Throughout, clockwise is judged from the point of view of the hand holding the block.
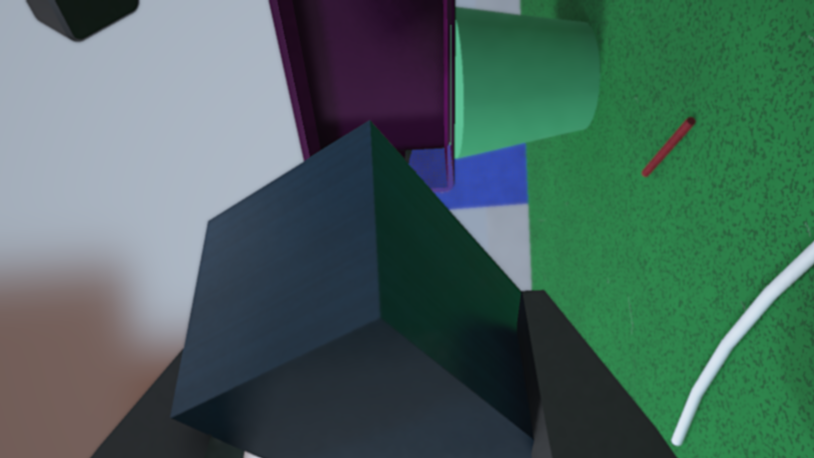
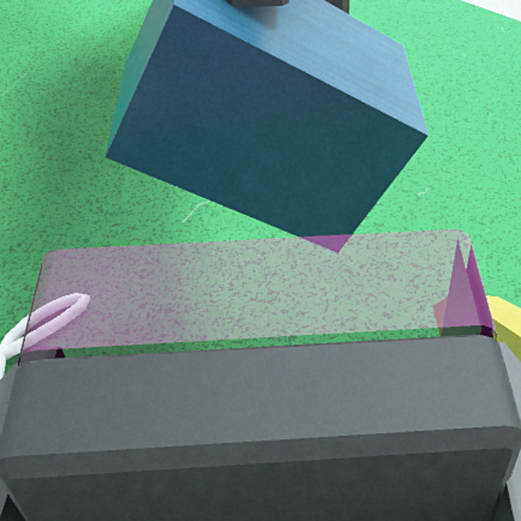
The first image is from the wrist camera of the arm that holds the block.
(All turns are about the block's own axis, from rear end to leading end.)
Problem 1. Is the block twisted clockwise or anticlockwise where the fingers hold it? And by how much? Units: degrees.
anticlockwise, 31 degrees
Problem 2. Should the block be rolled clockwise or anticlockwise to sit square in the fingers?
clockwise
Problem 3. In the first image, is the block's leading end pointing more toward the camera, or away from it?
away
